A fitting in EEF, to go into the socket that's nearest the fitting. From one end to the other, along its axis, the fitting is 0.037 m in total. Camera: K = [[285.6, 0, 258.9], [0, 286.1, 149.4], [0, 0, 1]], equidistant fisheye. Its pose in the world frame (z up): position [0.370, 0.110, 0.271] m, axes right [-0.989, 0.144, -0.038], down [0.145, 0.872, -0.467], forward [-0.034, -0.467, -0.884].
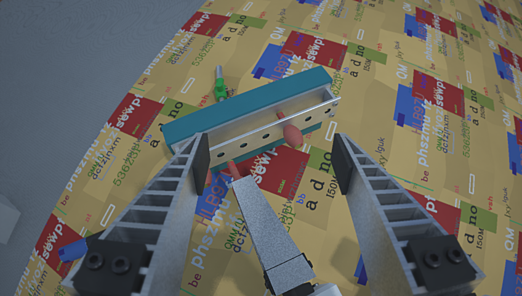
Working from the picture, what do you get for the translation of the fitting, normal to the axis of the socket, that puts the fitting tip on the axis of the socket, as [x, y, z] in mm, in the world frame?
[4.2, 1.2, 0.0]
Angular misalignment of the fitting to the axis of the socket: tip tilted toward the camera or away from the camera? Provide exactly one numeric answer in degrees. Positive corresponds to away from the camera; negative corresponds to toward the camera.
0.0
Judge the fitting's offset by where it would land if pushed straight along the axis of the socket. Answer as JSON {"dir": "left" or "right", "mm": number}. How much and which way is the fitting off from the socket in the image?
{"dir": "right", "mm": 4.4}
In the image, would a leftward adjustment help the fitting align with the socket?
Yes
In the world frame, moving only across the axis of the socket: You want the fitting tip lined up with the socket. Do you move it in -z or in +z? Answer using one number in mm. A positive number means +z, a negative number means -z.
0.0
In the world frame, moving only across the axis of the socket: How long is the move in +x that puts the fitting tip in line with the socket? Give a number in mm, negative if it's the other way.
4.2
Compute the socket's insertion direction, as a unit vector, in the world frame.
[0.28, -0.96, 0.00]
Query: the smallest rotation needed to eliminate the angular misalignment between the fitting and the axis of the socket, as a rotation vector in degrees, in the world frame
[0, 0, 0]
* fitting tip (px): (229, 161)
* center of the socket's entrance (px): (220, 154)
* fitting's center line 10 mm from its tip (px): (234, 172)
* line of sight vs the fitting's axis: 63.5°
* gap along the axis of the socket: 8.9 mm
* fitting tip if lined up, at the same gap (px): (224, 163)
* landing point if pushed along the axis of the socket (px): (225, 152)
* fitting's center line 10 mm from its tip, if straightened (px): (234, 172)
